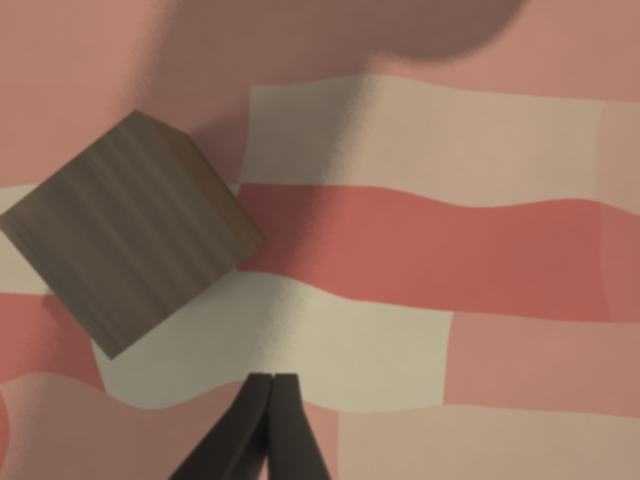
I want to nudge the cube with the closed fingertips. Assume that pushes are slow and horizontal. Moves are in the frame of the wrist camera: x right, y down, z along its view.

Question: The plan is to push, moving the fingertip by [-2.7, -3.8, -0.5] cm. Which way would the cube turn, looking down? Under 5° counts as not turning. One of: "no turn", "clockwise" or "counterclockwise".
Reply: no turn

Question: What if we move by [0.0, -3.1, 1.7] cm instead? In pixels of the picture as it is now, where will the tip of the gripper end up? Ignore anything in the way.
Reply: [278, 292]

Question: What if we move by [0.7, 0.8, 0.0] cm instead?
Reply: [294, 425]

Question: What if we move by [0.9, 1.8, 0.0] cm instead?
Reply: [301, 457]
